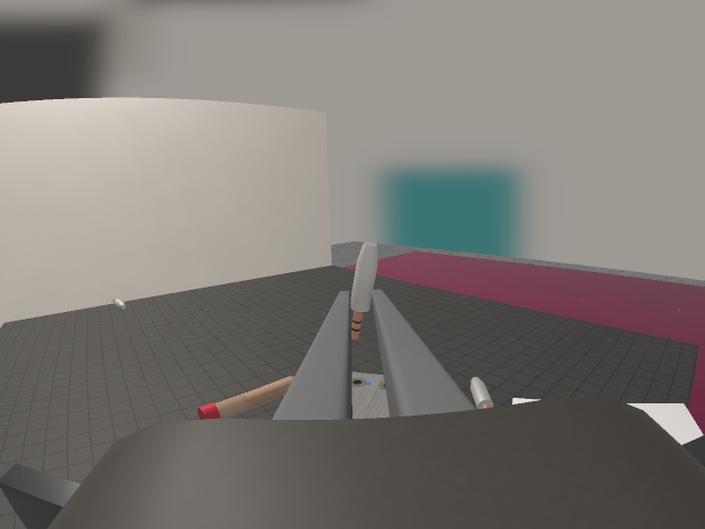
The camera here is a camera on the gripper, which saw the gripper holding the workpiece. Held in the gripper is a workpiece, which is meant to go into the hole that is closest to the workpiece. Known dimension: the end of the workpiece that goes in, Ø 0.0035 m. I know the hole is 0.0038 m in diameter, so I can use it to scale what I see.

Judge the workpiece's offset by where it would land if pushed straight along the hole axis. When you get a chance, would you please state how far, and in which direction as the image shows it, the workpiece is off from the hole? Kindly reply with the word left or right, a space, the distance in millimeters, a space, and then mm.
left 1 mm
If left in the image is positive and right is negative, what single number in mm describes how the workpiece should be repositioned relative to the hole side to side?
-1 mm
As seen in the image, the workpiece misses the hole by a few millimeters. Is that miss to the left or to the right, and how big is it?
To the left, 1 mm
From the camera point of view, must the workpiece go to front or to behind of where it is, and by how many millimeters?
To front, 4 mm
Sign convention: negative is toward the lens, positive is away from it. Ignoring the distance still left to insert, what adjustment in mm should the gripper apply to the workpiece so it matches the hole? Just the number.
-4
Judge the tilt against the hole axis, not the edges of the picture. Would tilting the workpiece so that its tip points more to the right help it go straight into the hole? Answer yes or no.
yes
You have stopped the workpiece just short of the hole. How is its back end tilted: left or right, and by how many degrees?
Right, 10.5°
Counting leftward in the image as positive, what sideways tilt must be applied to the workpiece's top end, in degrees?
10.5°
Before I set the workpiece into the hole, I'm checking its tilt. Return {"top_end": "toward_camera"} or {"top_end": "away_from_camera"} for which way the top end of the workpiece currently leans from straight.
{"top_end": "toward_camera"}
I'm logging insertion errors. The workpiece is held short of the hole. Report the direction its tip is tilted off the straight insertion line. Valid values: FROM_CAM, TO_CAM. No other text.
FROM_CAM
